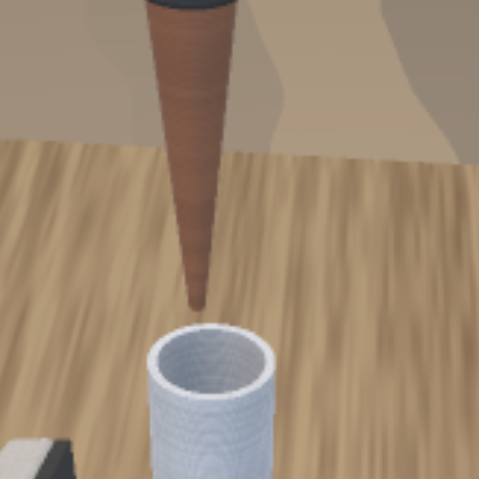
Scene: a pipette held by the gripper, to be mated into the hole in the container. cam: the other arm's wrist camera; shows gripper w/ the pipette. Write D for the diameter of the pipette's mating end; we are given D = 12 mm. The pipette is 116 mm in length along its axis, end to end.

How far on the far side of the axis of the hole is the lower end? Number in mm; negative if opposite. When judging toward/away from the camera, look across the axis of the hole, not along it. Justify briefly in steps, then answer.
Lower end at [197, 306], hole at [211, 360]
Gap along the axis ≈ 9.6 mm
Pushed straight in, it lands at [197, 359]
Its miss has a component of 1.0 px to the far side
Scale that way ≈ 3.92 px/mm
Offset = 1.0 / 3.92 = 0.3 mm
Answer: 0.3

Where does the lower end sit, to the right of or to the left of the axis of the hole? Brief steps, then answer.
Lower end at [197, 306], hole at [211, 360]
Gap along the axis ≈ 9.6 mm
Pushed straight in, it lands at [197, 359]
Its miss has a component of 13.5 px left
Scale that way ≈ 6.59 px/mm
Offset = 13.5 / 6.59 = 2.0 mm
Answer: left

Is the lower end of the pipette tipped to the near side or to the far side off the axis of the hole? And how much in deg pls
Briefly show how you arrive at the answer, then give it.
If it were straight, the pipette would be seen about 56° from end-on
It's seen about 56° from end-on
Its top leans 56 - 56 = 0°
Answer: 0 degrees

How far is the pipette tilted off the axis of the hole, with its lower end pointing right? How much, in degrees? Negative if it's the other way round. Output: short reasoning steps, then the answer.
Lower end at [197, 306]
30 mm back along its center line: [193, 118]
If it were straight, that would be at [193, 118]
The difference has a component of 0.5 px left
At about 7.49 px/mm, that's 0.5 / 7.49 = 0.1 mm
Its top leans asin(0.1 / 30) = 0° that way
Answer: 0

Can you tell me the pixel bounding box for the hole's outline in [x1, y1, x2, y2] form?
[157, 329, 265, 393]

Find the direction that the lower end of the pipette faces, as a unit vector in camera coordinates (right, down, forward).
[-0.04, 0.72, 0.69]
